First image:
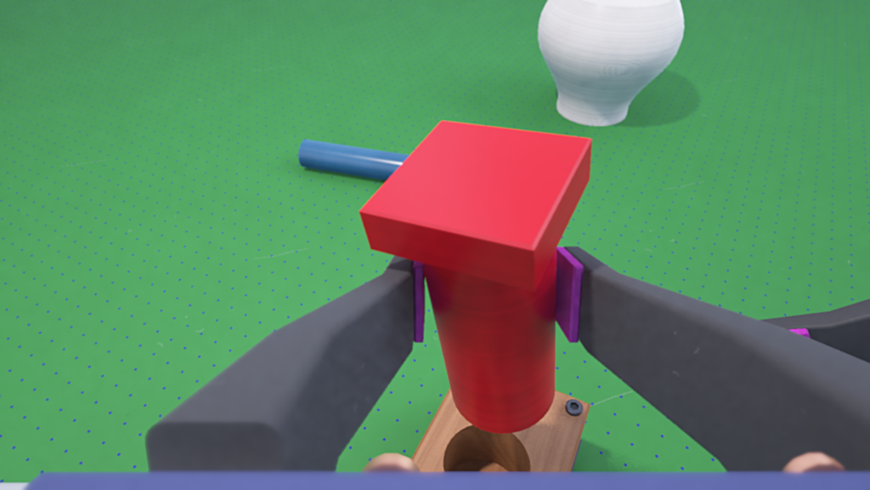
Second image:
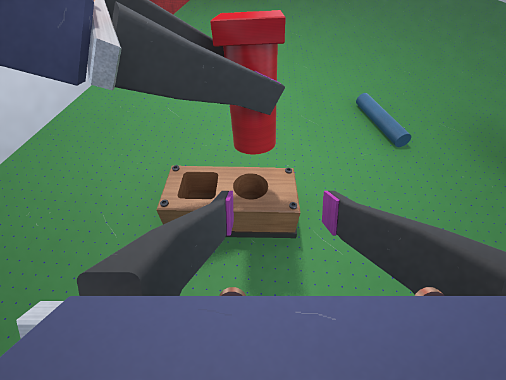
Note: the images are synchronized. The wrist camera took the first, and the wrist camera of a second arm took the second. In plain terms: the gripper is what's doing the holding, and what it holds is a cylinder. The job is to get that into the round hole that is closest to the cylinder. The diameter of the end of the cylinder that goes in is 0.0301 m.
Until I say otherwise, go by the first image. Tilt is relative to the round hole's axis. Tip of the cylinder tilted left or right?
Right
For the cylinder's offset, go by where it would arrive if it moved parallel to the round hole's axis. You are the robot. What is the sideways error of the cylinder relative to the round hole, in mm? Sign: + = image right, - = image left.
+1.3 mm
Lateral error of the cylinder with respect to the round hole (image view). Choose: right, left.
Right
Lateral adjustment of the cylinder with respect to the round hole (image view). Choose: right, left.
Left
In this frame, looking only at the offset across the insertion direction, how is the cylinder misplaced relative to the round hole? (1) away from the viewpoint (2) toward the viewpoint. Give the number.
1
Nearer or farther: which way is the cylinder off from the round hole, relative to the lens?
Farther
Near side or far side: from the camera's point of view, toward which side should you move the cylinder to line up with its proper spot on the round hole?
Near side
